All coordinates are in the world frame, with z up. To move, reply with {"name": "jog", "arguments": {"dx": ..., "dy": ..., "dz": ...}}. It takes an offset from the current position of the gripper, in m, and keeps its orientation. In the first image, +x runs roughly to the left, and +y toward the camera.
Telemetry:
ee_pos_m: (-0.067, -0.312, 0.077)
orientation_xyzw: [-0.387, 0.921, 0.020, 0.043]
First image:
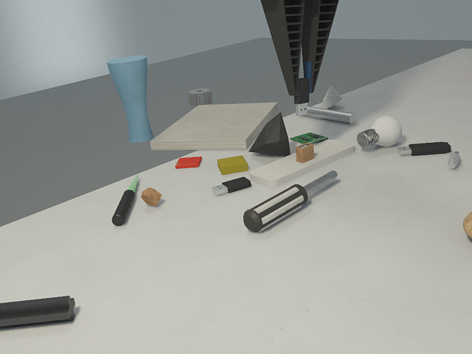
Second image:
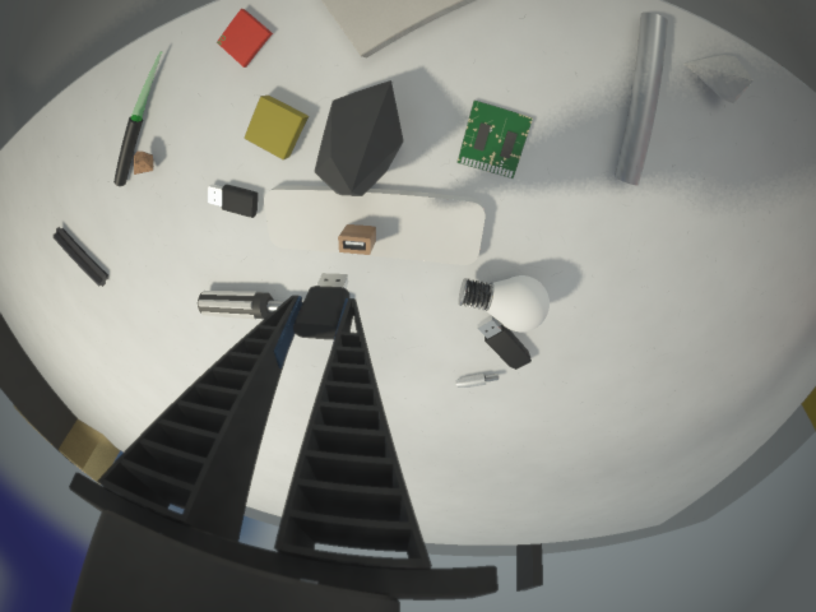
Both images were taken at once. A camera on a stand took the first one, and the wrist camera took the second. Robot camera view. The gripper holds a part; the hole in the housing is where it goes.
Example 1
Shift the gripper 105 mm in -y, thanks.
{"name": "jog", "arguments": {"dx": 0.000, "dy": -0.105, "dz": 0.000}}
